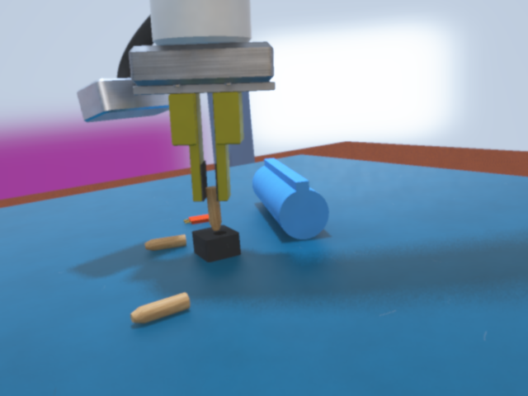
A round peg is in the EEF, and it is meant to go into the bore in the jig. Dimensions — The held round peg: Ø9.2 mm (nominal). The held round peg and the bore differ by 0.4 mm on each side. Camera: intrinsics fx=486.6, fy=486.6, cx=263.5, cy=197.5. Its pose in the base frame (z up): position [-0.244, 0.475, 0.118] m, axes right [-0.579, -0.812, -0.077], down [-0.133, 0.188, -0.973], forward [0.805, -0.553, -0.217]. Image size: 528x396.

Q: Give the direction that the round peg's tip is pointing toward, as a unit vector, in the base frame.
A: [0.00, 0.00, -1.00]

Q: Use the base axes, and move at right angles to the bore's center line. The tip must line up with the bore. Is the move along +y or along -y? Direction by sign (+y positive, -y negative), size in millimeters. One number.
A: -2.1

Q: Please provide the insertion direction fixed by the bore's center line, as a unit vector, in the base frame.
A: [0.00, 0.00, -1.00]

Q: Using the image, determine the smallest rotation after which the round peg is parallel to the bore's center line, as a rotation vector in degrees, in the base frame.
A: [0, 0, 0]

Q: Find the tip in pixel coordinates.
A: (216, 229)

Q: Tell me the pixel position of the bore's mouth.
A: (220, 233)

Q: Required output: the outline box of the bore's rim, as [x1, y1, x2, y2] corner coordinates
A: [213, 231, 226, 235]

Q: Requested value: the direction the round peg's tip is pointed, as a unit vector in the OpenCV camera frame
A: [0.08, 0.97, 0.22]

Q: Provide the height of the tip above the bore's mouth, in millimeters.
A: 2.9 mm

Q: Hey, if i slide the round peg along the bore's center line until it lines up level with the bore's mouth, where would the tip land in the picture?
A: (216, 233)
